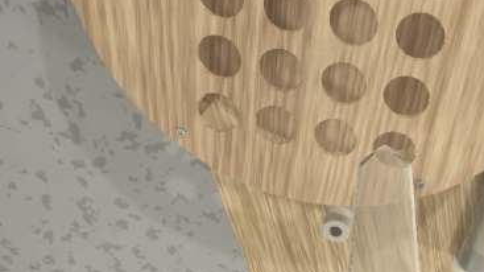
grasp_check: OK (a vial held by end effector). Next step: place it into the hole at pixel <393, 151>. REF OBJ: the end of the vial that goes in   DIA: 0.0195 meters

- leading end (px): (384, 150)
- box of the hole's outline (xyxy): [371, 131, 416, 169]
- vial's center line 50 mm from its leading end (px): (383, 233)
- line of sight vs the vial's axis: 29°
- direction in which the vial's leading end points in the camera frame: [0.03, -0.50, 0.86]
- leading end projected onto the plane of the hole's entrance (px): (395, 101)
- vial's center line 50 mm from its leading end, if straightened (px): (365, 237)

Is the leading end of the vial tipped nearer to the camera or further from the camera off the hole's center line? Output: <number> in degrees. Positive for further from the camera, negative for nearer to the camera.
3

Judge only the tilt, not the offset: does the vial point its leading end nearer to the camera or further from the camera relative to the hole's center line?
further

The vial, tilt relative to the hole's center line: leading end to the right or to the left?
left

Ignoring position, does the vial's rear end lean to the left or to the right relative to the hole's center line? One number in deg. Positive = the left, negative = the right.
-6

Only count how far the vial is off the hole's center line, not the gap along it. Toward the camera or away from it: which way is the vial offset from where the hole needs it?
Toward

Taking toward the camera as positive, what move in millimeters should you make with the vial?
-25.1 mm
